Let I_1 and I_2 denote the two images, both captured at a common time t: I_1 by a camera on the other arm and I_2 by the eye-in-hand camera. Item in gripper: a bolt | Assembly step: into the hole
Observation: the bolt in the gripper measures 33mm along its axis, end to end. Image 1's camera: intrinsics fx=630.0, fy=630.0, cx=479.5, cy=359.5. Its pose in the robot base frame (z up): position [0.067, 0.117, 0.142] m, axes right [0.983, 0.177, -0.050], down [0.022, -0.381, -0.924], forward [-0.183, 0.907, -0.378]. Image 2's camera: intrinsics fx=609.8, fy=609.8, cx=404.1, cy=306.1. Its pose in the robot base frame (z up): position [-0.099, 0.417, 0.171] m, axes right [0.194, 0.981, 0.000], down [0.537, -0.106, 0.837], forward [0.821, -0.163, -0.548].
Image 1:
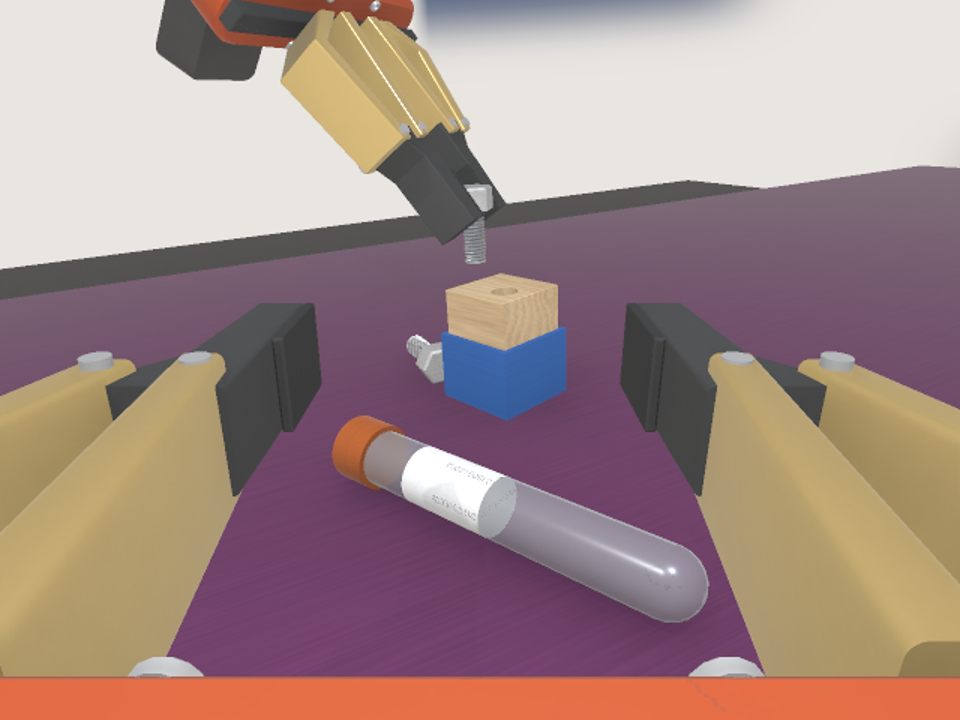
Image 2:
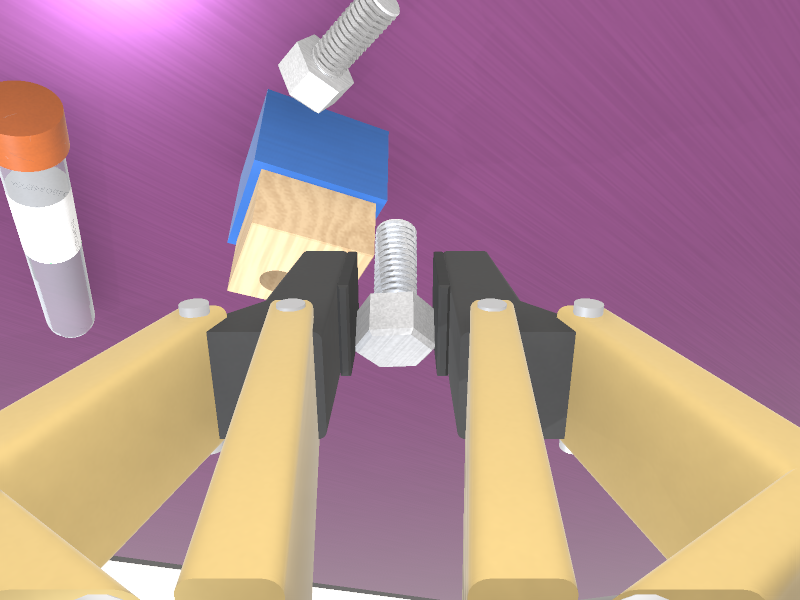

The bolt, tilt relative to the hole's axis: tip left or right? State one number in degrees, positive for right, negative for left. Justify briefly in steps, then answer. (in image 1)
Tip at [475, 261]
30 mm back along its center line: [472, 193]
If it were straight, that would be at [472, 193]
The difference has a component of 0.0 px right
At about 2.3 px/mm, that's 0.0 / 2.3 = 0.0 mm
Its tail end leans asin(0.0 / 30) = 0° that way
So: 0
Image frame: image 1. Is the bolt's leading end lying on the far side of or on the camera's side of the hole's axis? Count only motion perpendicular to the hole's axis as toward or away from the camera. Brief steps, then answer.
Image 1: tip at [475, 261], hole at [504, 291]
Image 2: tip at [396, 231], hole at [278, 281]
Let g be the gap along the axis, d the offset away from image 1's camera, and s the offset to the right in image 1
s ≈ -11.6 mm
In image 1 it looks 14.1 mm out along the axis: 0.96 g + 0.28 d + 0.01 s = 14.1
In image 2 it looks 25.8 mm across the axis (right is positive): 0.81 d + 0.58 s = 25.8
Solving: g = 3.1 mm, d = 40.2 mm
So: Far side
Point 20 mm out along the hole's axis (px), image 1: [502, 241]
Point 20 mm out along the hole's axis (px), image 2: [270, 344]
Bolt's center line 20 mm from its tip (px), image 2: [395, 300]
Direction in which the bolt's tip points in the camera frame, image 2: [0.00, -0.84, 0.55]
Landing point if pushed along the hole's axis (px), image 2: [396, 221]
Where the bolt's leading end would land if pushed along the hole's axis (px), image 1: [476, 268]
